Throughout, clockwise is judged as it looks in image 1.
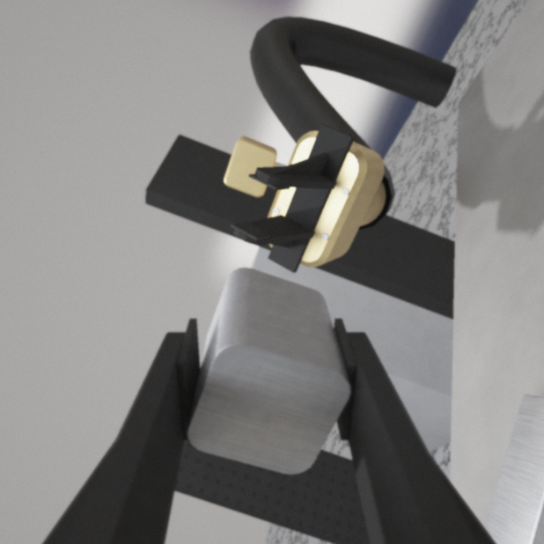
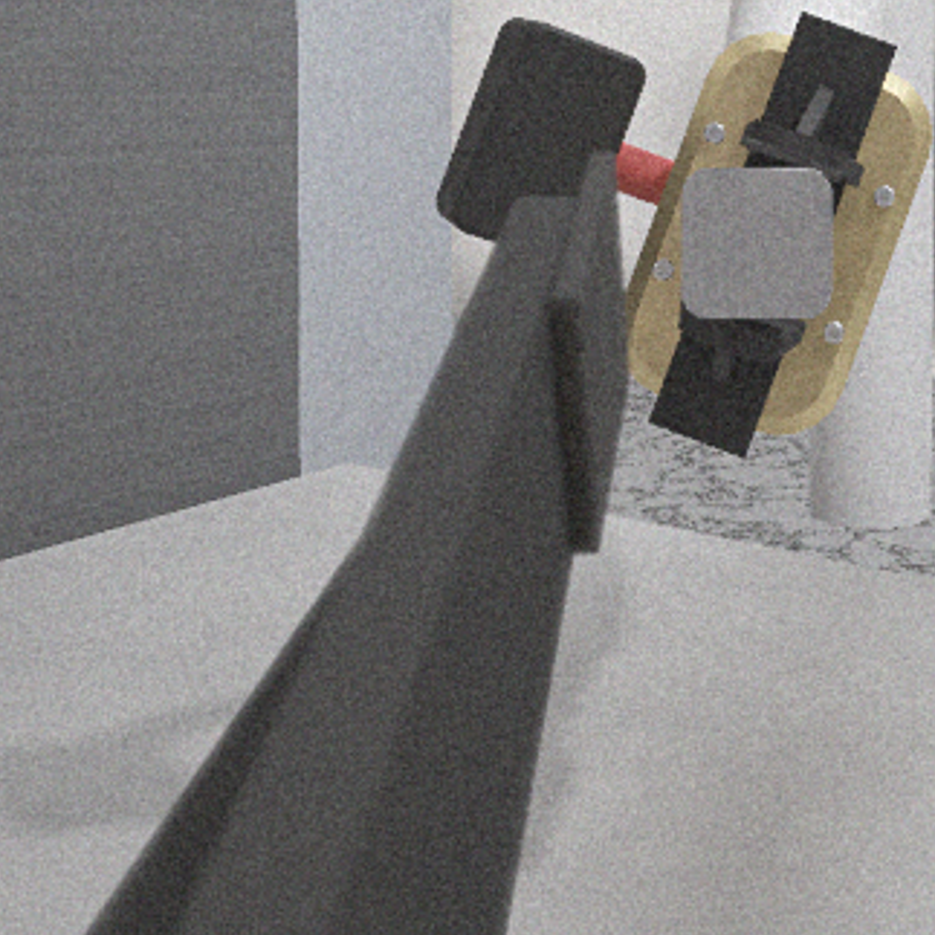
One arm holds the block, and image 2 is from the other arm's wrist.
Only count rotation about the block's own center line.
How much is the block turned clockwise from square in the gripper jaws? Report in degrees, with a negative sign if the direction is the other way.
+20
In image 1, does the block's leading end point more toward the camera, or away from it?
Away
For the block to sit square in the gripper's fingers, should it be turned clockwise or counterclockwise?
Counterclockwise
